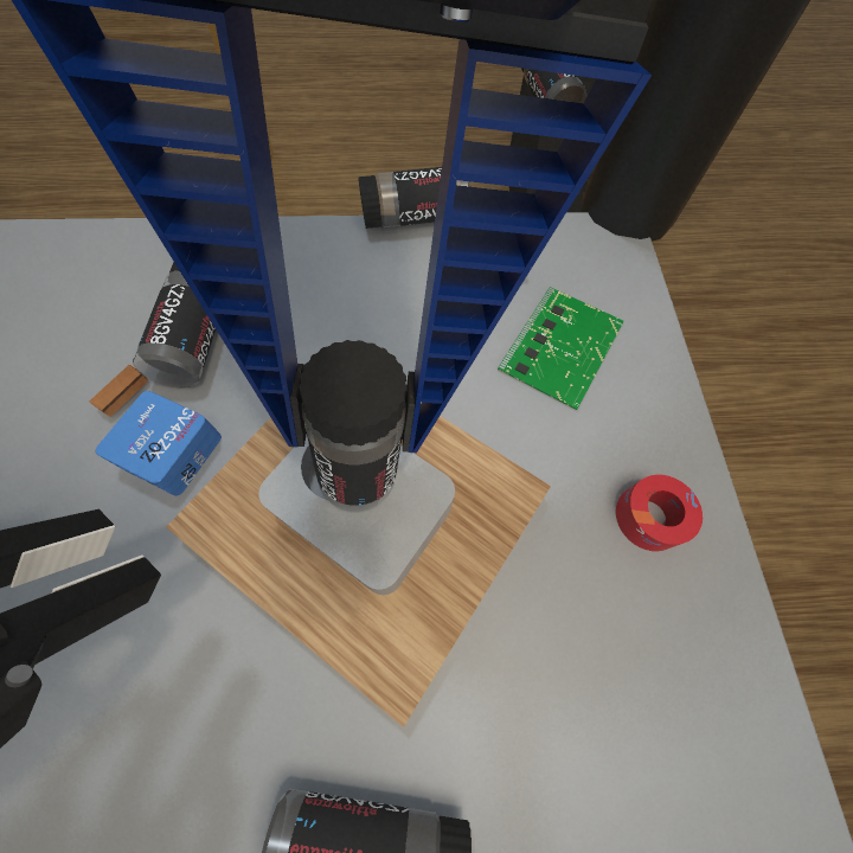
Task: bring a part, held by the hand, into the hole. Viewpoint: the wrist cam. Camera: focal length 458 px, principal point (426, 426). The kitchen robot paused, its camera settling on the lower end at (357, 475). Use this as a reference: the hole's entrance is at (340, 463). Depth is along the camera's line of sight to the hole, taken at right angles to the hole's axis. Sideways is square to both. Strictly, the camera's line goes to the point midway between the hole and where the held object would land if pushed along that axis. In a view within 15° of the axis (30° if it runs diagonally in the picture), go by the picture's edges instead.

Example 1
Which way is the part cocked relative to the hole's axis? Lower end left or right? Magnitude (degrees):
7 deg left

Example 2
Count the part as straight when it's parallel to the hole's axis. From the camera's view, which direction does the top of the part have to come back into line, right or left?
Left

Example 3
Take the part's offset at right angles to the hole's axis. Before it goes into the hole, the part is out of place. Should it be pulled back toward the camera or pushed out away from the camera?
Pushed out

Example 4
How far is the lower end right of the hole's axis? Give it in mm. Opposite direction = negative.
+5

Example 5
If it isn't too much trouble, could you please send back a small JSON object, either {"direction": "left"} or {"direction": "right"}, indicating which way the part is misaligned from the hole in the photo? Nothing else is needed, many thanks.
{"direction": "right"}

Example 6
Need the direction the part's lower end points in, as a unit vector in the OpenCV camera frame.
[-0.12, 0.48, 0.87]

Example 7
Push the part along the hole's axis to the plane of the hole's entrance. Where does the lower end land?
(357, 477)
